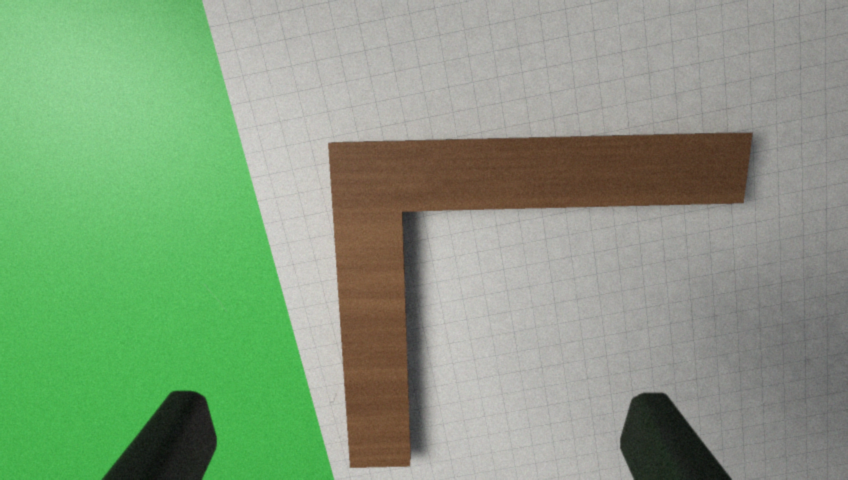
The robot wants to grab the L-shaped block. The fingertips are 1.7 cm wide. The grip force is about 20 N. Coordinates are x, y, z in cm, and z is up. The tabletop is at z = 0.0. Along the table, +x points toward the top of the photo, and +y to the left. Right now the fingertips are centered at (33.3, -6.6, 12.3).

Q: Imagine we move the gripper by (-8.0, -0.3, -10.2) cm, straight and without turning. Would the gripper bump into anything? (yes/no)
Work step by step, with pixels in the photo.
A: Path of the gripper's tip: (419, 419) to (426, 446)
Height above the table: 12.3 cm to 2.1 cm
Nothing is in the way.
Answer: no
